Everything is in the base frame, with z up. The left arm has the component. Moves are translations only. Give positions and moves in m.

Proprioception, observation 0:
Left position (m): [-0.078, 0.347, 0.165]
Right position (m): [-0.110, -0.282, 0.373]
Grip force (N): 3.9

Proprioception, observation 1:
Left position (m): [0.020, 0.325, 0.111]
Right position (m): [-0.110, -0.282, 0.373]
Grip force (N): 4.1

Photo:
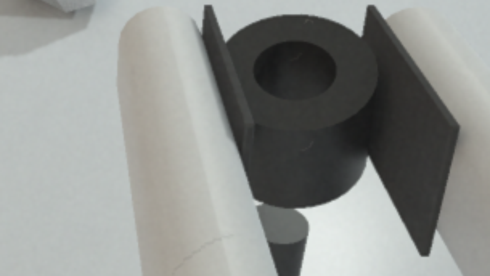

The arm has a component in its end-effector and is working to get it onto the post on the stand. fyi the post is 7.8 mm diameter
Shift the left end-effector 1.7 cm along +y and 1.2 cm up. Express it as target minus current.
[0.000, 0.017, 0.012]
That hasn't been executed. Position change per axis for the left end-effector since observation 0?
[0.098, -0.022, -0.054]
